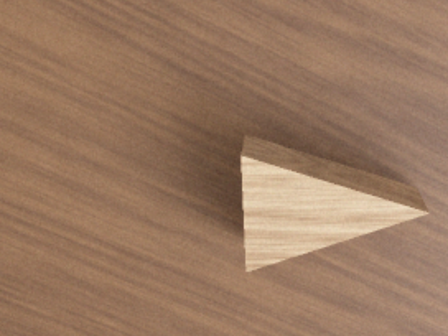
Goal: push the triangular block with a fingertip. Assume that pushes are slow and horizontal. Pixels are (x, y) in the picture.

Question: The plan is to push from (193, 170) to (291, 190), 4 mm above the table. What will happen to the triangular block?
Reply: It slides along with almost no turn.
